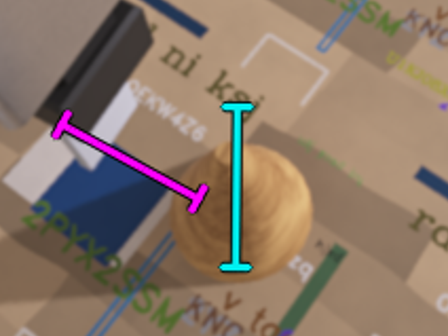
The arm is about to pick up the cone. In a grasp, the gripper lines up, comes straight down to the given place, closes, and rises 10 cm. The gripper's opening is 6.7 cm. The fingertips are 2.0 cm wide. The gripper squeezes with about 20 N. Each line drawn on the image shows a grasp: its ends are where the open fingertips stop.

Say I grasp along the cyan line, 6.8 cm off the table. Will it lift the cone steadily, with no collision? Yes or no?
Yes
